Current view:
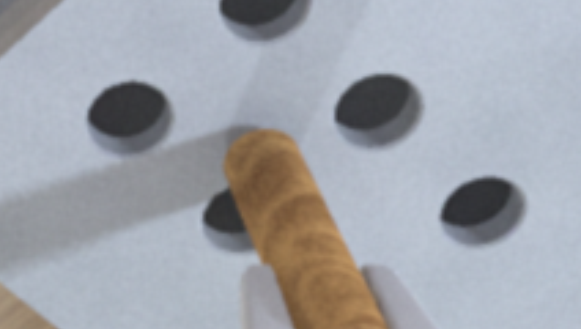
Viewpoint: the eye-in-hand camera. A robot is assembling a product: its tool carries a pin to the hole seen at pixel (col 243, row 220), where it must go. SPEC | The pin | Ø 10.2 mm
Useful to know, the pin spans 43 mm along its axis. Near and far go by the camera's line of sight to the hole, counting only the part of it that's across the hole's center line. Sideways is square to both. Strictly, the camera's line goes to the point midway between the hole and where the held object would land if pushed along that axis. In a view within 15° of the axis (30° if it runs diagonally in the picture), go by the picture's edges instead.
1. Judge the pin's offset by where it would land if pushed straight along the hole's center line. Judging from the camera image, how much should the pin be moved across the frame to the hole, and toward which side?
4.9 mm toward the left

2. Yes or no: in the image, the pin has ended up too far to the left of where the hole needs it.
No

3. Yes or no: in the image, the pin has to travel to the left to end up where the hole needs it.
Yes

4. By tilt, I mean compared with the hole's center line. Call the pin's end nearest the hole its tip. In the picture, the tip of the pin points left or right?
left

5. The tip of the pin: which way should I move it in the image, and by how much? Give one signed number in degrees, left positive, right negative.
-2.1°

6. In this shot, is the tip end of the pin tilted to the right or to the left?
It's tilted to the left.

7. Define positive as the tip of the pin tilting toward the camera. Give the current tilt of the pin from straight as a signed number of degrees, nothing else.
2.8

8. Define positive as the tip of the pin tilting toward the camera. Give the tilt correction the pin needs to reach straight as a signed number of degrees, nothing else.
-2.8

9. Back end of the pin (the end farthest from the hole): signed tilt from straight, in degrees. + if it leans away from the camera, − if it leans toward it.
2.8°

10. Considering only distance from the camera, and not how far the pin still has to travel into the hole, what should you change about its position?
Move it farther from the camera

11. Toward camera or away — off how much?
9.8 mm toward the camera.
